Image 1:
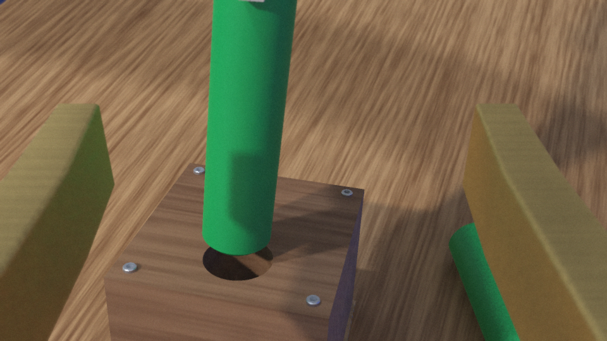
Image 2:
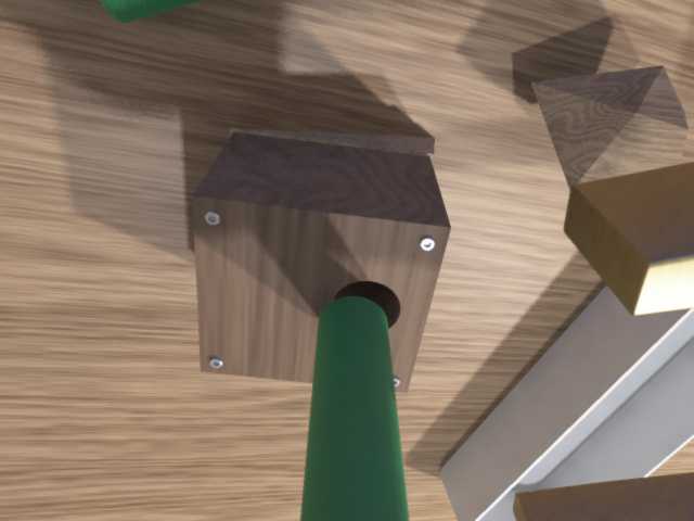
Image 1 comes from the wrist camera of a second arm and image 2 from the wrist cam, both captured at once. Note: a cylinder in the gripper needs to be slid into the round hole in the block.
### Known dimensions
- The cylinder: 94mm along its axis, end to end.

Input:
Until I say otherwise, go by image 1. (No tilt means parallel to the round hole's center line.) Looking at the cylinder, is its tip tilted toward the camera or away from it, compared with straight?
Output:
away
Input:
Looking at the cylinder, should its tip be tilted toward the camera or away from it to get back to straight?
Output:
toward
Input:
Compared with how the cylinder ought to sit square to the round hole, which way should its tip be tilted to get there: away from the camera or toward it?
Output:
Toward it
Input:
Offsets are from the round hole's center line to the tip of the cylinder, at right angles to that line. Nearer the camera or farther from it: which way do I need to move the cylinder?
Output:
Nearer the camera.
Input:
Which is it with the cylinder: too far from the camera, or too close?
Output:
Too far from the camera, 4.0 mm.
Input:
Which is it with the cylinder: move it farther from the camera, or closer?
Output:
Move it closer to the camera, 4.0 mm.
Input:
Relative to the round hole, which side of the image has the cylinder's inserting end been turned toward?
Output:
Left
